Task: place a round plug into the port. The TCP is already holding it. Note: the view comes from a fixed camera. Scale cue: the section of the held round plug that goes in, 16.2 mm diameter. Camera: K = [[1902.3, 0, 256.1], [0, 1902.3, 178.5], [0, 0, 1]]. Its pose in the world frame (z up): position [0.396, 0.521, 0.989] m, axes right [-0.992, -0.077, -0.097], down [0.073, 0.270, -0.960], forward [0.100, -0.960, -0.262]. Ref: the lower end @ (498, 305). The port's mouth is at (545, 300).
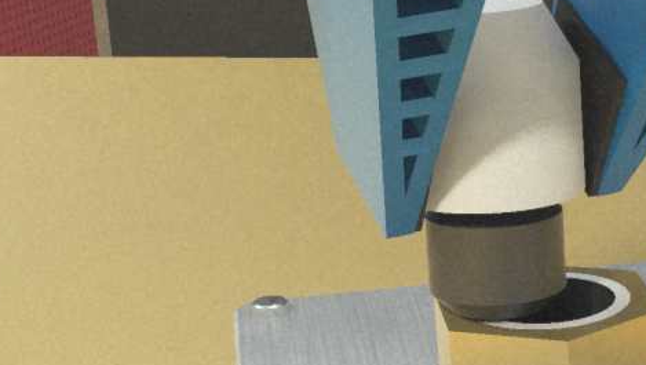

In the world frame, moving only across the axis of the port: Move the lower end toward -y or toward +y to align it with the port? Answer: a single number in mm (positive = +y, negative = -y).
-2

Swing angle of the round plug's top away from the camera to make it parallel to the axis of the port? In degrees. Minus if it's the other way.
-3

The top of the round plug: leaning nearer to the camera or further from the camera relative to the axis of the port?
Further

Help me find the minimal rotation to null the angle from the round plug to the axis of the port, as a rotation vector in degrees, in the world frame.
[-3, 1, 0]

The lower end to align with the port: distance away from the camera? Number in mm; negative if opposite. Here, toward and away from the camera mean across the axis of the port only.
2

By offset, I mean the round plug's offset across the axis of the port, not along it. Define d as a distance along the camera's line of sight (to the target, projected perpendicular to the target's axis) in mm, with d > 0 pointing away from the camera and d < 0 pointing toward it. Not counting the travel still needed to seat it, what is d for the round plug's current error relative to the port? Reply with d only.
-2

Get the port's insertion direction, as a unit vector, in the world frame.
[0.00, 0.00, -1.00]
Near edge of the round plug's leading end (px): (498, 319)
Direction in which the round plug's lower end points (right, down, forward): [0.08, 0.97, 0.21]
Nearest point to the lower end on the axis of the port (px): (544, 296)
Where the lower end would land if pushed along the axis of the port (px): (498, 308)
